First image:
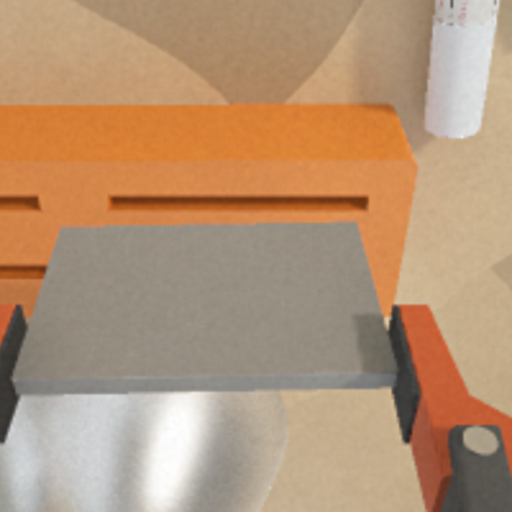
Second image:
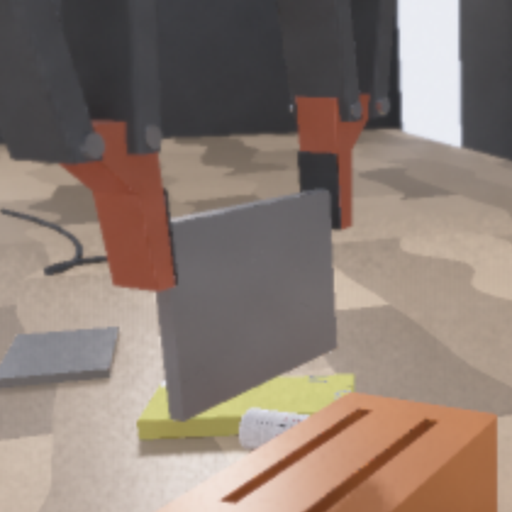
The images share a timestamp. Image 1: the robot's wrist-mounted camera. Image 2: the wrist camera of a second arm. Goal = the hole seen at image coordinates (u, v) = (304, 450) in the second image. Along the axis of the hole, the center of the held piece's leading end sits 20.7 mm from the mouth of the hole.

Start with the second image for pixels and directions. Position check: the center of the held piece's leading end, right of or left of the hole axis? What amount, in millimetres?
left, 8.7 mm
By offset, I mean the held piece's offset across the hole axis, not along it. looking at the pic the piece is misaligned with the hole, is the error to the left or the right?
to the left
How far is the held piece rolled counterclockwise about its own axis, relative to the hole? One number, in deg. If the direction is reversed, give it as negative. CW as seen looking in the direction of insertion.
0
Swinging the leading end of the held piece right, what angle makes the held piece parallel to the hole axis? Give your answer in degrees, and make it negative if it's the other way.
1
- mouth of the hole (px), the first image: (238, 203)
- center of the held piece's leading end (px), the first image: (209, 231)
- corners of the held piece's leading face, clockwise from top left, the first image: (60, 226), (356, 221), (355, 236), (63, 241)
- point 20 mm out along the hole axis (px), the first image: (237, 252)
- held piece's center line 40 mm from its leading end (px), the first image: (206, 367)
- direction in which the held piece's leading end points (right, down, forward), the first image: [-0.02, -0.62, 0.79]
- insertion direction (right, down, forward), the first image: [0.01, -0.62, 0.79]
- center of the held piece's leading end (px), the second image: (262, 380)
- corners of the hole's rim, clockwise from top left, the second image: (219, 500), (359, 408), (372, 410), (234, 503)
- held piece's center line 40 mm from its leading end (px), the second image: (250, 220)
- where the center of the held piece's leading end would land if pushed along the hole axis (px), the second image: (270, 455)
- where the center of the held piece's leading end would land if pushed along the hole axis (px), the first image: (213, 181)
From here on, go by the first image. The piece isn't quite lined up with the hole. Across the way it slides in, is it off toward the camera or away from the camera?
toward
